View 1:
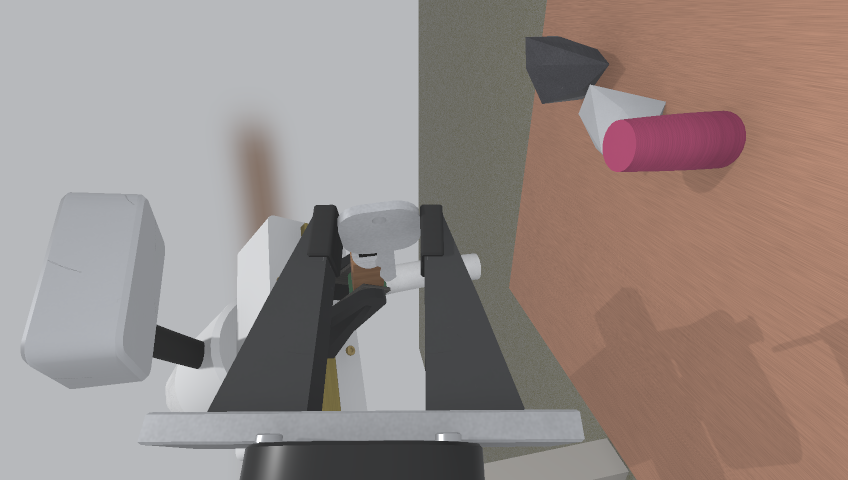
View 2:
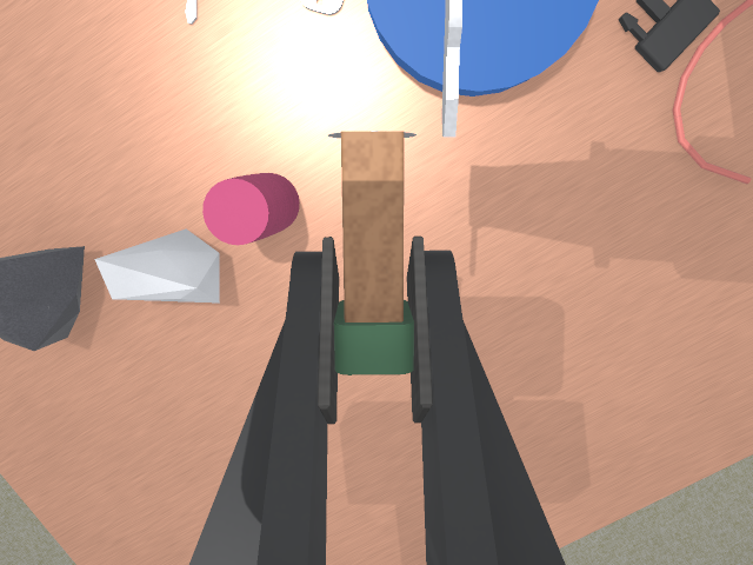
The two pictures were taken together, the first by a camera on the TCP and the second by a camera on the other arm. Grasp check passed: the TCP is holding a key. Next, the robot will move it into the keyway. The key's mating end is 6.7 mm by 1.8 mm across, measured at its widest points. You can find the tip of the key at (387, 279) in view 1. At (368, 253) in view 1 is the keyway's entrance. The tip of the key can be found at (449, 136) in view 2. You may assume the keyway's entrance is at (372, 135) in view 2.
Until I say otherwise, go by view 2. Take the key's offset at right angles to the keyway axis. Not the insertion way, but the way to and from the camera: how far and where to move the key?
6.4 mm closer to the camera

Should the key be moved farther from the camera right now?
No

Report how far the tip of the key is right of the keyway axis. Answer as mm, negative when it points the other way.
11.3

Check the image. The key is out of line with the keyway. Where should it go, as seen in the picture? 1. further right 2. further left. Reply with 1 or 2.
2

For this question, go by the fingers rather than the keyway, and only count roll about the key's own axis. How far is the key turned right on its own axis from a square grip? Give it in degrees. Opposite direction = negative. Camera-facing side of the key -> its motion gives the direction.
9.1

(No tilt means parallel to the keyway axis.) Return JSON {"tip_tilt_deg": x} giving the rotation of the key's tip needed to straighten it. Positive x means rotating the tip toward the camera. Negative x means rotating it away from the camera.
{"tip_tilt_deg": 6.6}

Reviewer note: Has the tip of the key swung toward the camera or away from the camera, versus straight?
The tip has swung 6.6° away from the camera.

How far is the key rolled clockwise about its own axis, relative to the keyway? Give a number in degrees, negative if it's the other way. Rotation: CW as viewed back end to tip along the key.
2.6

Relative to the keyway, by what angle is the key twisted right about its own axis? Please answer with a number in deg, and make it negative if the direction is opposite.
-2.6

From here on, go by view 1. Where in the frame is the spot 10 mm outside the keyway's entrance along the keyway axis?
(368, 240)

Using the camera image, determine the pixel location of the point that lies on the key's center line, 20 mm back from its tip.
(384, 254)

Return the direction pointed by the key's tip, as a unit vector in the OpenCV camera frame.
[-0.02, 0.49, 0.87]

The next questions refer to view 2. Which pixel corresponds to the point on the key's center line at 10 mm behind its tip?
(451, 66)

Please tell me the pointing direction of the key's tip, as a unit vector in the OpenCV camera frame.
[0.00, 0.95, 0.30]

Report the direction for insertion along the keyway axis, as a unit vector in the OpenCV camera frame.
[0.01, 0.98, 0.19]

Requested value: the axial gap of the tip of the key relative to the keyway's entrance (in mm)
0.3

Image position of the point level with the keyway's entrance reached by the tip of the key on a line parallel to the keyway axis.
(449, 138)

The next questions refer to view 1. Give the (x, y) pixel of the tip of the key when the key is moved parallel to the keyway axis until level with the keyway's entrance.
(387, 279)
